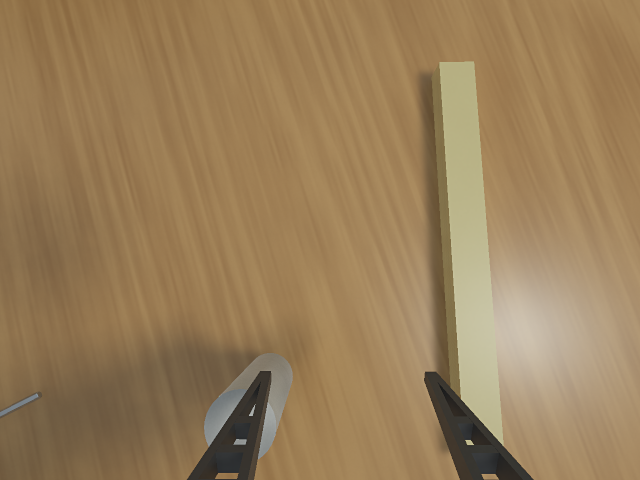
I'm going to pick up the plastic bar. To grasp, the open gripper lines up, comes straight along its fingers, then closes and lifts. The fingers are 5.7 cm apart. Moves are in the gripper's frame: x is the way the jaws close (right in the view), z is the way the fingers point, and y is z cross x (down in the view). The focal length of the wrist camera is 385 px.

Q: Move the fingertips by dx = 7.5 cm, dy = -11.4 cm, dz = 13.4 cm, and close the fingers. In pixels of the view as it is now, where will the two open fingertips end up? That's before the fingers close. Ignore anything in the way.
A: [413, 79] and [506, 79]

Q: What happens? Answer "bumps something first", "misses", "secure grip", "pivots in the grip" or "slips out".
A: secure grip

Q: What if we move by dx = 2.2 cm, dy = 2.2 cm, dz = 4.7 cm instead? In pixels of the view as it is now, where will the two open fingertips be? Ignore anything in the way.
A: [327, 353] and [440, 353]

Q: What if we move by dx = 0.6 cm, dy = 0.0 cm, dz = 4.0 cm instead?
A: [294, 321] and [415, 321]

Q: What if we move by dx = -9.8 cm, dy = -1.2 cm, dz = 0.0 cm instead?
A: [0, 346] and [156, 346]

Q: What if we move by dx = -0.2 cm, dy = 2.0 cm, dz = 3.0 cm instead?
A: [277, 371] and [401, 372]
